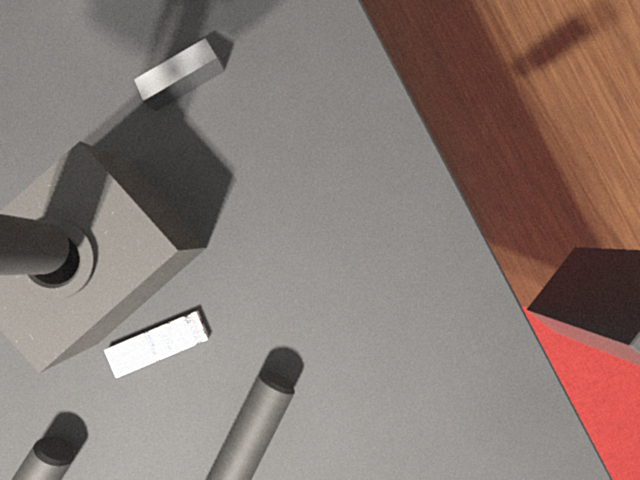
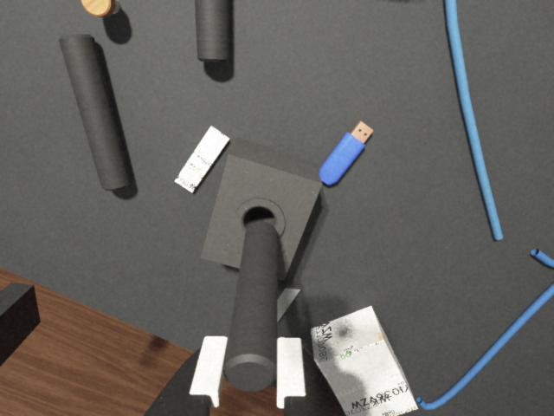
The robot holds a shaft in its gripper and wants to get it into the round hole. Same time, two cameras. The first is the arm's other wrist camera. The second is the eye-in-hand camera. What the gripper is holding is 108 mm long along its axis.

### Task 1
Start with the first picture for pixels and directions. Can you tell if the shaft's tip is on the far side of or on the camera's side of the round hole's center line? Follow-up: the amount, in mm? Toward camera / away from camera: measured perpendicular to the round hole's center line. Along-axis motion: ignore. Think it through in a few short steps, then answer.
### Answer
The first picture: tip at (44, 247), round hole at (52, 259)
The second picture: tip at (261, 233), round hole at (259, 222)
Let g be the gap along the axis, d the offset away from the first picture's camera, and s the offset downward in the first picture
s ≈ -5.0 mm
In the first picture it looks 2.2 mm out along the axis: 0.51 g + 0.86 d + 0.02 s = 2.2
In the second picture it looks 7.1 mm out along the axis: 0.44 g - 0.6 d - 0.67 s = 7.1
Solving: g = 6.7 mm, d = -1.3 mm
So: Camera's side, 1.3 mm

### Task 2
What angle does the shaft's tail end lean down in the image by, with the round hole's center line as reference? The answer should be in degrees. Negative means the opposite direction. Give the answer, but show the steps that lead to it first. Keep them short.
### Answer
Tip at (44, 247)
20 mm back along its center line: (13, 245)
If it were straight, that would be at (11, 249)
The difference has a component of 3.3 px up in the image
At about 2.7 px/mm, that's 3.3 / 2.7 = 1.2 mm
Its tail end leans asin(1.2 / 20) = 3° that way, so its tip points down in the image
So: -3

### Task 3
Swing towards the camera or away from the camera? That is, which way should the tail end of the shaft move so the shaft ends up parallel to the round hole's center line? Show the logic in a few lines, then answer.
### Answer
If it were straight, the shaft would be seen about 32° from end-on
It's seen about 30° from end-on
Its tail end leans 32 - 30 = 2° towards the camera, so its tip points away from the camera
So: Away

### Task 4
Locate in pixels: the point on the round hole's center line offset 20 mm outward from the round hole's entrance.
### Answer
(20, 261)

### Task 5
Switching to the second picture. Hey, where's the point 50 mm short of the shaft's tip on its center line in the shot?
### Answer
(257, 282)

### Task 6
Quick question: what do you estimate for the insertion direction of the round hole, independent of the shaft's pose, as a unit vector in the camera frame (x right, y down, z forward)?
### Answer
[0.01, -0.40, 0.92]

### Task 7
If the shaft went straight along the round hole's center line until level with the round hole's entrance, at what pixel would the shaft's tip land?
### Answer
(261, 229)

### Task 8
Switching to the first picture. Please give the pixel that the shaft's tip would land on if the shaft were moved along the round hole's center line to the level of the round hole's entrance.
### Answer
(54, 247)
